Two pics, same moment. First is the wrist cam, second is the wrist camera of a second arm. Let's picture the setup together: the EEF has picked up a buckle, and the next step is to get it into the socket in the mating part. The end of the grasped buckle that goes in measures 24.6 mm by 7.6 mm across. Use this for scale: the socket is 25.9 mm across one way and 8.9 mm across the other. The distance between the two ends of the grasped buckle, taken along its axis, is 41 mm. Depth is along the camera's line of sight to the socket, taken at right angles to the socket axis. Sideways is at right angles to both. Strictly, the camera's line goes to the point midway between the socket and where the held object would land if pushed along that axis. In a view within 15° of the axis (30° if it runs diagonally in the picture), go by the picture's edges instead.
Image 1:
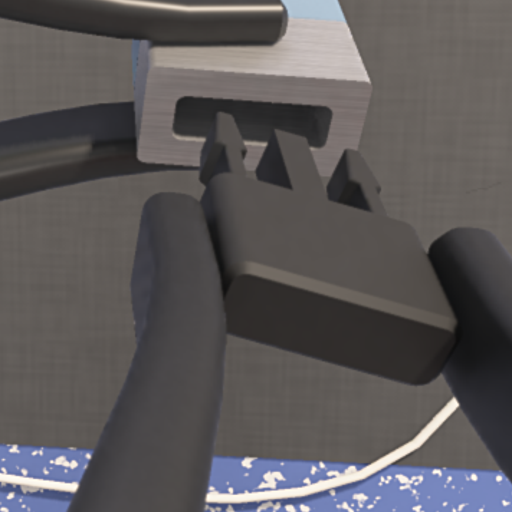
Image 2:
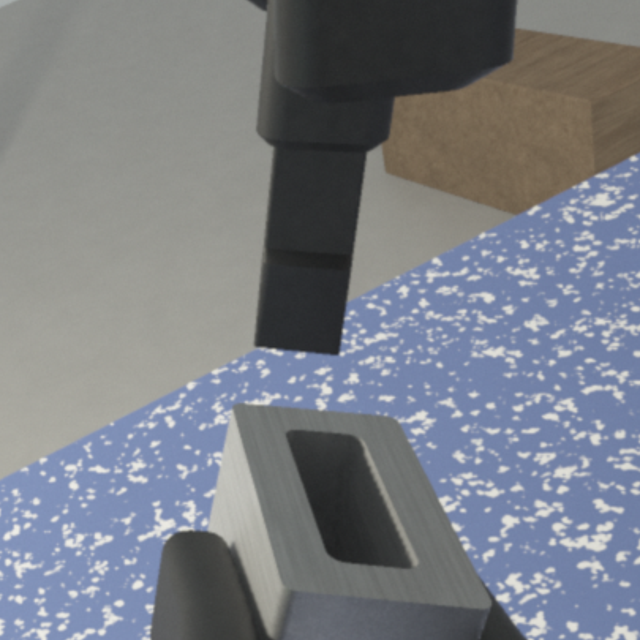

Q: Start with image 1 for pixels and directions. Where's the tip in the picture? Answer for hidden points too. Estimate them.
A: (279, 152)

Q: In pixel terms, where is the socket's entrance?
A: (251, 123)

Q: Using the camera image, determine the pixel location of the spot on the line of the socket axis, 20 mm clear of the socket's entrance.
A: (266, 194)

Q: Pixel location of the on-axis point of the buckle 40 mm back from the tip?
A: (331, 322)

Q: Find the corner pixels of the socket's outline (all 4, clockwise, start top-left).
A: (176, 95), (334, 106), (324, 150), (170, 139)

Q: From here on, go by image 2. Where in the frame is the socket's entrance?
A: (346, 493)

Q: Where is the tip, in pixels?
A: (302, 302)

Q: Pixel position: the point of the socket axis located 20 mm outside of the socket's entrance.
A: (390, 323)

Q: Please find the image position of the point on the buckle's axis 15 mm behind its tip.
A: (319, 155)

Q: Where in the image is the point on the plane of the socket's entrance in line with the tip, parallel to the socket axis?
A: (262, 483)

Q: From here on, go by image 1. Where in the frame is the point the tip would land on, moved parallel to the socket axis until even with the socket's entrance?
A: (261, 78)

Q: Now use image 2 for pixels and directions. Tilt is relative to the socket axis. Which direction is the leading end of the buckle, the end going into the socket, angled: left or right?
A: right

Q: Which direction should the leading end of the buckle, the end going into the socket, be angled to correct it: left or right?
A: left

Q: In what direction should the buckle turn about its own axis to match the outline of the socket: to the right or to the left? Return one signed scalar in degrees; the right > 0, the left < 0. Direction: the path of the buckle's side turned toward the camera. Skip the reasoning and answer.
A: 13

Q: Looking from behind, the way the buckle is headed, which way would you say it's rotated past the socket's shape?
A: Clockwise.

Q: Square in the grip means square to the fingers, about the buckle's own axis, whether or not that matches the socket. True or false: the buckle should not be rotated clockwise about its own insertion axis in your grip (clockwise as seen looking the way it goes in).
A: True

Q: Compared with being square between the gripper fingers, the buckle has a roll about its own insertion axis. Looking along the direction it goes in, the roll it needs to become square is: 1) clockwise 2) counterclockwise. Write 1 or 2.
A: 2

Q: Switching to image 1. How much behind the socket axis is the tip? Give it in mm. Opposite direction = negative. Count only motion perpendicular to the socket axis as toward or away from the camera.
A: -8.2

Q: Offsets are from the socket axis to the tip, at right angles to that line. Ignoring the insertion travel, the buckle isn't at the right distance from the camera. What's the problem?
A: It's too close to the camera.
